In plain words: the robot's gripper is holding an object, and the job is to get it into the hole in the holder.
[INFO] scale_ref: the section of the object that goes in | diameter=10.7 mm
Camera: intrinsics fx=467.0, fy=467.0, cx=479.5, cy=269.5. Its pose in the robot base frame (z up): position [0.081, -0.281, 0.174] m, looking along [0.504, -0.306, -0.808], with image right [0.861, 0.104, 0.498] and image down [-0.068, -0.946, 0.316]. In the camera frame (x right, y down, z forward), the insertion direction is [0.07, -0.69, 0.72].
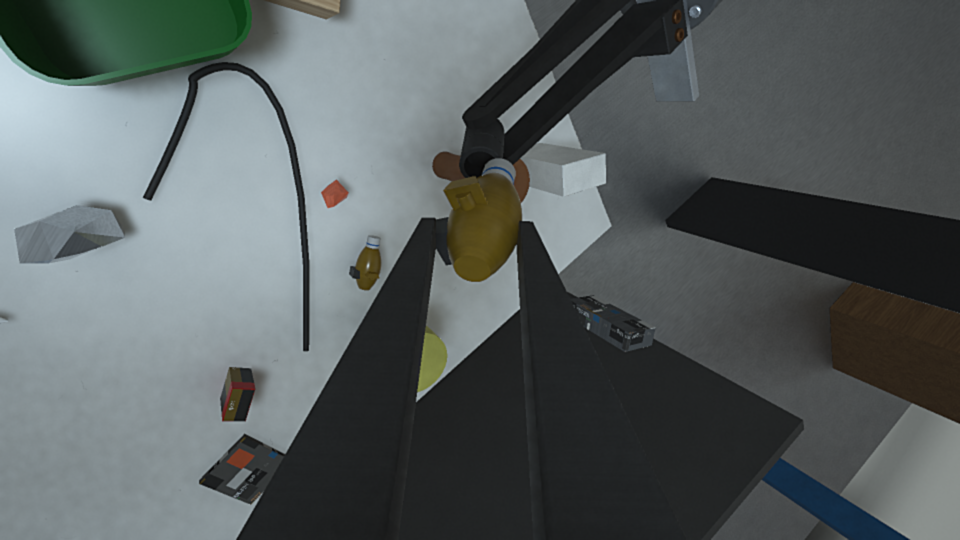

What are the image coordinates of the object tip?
(499, 171)
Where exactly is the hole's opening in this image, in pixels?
(480, 166)
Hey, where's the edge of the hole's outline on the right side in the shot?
(497, 168)
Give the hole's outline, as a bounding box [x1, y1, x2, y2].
[463, 151, 497, 180]
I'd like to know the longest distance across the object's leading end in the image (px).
30
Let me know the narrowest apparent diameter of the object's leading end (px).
25
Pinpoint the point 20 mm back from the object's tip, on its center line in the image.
(489, 208)
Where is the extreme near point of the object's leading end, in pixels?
(501, 158)
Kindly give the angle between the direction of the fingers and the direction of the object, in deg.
10.6
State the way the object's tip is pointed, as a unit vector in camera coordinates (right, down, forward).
[0.19, -0.71, 0.68]
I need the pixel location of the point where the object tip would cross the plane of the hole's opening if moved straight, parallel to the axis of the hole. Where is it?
(500, 169)
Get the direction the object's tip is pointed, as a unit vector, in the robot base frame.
[0.56, 0.48, -0.68]
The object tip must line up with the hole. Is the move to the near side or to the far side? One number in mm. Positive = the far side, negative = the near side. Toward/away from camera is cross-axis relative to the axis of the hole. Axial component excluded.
-0.3
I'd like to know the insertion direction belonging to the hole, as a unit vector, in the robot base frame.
[0.47, 0.44, -0.76]
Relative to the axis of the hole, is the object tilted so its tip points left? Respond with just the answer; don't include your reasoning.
no
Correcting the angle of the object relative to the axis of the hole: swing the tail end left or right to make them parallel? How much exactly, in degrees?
6.9 degrees right
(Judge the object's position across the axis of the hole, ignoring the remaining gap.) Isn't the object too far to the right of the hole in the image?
Yes
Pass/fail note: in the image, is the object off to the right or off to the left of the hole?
Off to the right
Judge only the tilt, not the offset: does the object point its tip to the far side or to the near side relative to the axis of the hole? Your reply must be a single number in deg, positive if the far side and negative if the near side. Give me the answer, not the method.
-2.7
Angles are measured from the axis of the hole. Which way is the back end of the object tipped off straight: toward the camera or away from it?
The back end is tipped away from the camera.
